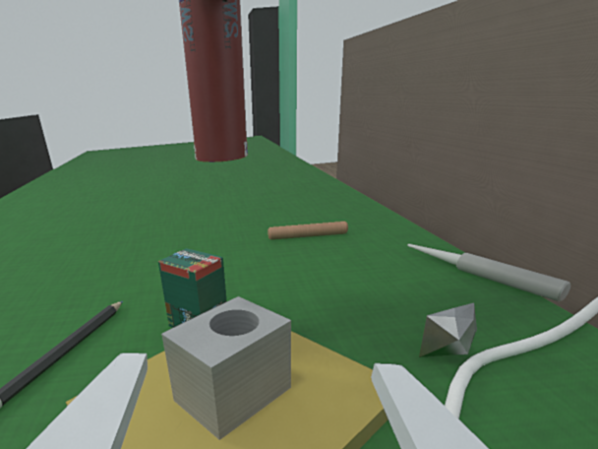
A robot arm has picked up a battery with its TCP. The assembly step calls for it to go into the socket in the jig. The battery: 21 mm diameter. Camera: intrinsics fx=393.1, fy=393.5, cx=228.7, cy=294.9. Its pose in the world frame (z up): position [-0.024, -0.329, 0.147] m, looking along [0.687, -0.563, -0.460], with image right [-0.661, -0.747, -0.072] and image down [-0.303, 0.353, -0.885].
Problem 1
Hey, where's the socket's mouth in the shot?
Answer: [234, 322]
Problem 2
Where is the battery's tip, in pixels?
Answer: [221, 157]
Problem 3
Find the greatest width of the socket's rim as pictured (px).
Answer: 50 px
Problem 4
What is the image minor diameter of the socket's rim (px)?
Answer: 26 px
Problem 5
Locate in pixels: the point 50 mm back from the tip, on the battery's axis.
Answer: [209, 4]
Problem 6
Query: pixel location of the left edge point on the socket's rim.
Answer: [209, 324]
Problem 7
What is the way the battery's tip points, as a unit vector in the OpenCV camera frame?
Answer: [0.07, 0.88, 0.48]
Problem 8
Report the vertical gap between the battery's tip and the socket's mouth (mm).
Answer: 72 mm
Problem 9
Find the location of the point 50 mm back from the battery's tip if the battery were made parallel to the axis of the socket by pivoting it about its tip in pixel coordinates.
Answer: [209, 5]
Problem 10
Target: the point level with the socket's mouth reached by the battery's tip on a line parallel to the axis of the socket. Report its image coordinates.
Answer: [233, 312]
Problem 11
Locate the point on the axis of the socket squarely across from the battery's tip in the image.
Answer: [221, 161]
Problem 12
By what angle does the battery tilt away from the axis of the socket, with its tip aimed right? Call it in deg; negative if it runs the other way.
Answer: 0.0
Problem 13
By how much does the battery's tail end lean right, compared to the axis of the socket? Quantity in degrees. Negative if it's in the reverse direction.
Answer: 0.0
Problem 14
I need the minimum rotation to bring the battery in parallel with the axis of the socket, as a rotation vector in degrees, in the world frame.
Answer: [1, 1, 0]
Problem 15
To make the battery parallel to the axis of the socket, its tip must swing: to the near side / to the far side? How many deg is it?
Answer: Near side, 1.1°
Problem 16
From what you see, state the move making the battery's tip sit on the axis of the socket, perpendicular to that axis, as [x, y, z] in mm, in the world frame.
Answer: [-7.0, 6.0, 0.0]
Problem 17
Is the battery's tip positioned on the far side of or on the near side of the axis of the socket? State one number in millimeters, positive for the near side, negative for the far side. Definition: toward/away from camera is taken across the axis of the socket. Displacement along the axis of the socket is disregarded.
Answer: -9
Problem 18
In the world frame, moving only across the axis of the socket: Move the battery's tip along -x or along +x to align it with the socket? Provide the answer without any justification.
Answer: -x
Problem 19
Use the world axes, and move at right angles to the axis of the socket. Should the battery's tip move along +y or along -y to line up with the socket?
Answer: +y
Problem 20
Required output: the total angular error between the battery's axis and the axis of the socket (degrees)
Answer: 1.1°
